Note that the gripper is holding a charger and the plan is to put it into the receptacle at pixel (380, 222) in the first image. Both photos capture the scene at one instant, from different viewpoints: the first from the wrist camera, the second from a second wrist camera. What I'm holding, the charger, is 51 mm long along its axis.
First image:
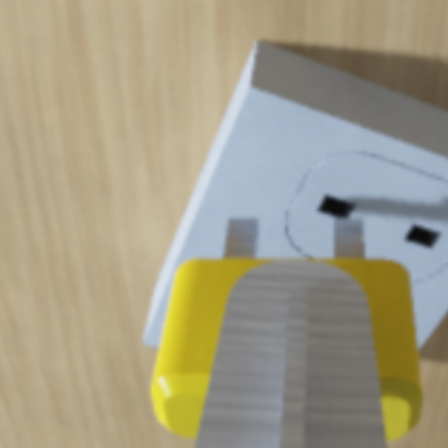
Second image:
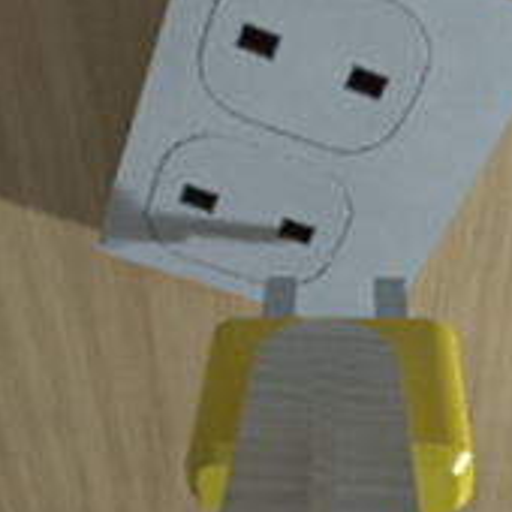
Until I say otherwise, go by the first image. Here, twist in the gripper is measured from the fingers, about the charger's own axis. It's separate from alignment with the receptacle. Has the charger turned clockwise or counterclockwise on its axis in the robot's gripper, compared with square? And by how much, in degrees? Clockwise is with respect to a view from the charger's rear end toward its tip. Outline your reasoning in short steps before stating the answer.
Across its tip, its midline runs from (229, 224) to (362, 224)
Square in the fingers, that would run from (229, 221) to (362, 227)
So it's rolled about 3° counterclockwise
So: Counterclockwise, 3 degrees
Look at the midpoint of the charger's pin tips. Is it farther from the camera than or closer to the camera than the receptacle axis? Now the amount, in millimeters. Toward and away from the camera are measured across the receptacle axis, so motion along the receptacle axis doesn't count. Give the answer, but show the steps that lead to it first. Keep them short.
The first image: tip at (296, 224), receptacle at (380, 222)
The second image: tip at (335, 282), receptacle at (248, 215)
Let g be the gap along the axis, d the offset away from the first image's camera, and s the offset to the right in the first image
s ≈ -18.6 mm
In the first image it looks -1.0 mm out along the axis: 0.63 g + 0.77 d + 0.06 s = -1.0
In the second image it looks 10.4 mm out along the axis: 0.58 g - 0.79 d + 0.2 s = 10.4
Solving: g = 11.6 mm, d = -9.3 mm
So: Closer, 9.3 mm
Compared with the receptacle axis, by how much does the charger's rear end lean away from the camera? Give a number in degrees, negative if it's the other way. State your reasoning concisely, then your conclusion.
Tip at (296, 224)
10 mm back along its center line: (294, 255)
If it were straight, that would be at (294, 255)
The difference has a component of 0.0 px farther from the camera
At about 3.7 px/mm, that's 0.0 / 3.7 = 0.0 mm
Its rear end leans asin(0.0 / 10) = 0° that way
So: 0
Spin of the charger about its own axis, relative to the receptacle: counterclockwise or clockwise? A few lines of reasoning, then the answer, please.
Across its tip, its midline runs from (229, 224) to (362, 224)
Matched to the receptacle, that would run from (233, 203) to (356, 244)
So it's rolled about 23° counterclockwise
So: Counterclockwise
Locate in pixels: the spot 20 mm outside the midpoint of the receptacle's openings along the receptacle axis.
(384, 282)
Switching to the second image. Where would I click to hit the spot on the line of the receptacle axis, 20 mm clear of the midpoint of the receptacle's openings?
(236, 274)
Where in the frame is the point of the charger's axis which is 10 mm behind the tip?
(334, 315)
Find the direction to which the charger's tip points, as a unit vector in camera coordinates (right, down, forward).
[0.03, -0.56, 0.83]
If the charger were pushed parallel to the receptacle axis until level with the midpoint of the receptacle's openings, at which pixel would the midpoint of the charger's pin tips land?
(336, 249)
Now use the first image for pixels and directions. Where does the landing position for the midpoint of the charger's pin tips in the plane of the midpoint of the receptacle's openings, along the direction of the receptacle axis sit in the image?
(297, 191)
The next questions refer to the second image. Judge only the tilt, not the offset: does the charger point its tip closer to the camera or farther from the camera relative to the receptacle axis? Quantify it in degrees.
0 degrees
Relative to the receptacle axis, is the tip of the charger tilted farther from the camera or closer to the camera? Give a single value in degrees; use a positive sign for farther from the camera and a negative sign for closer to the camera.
0
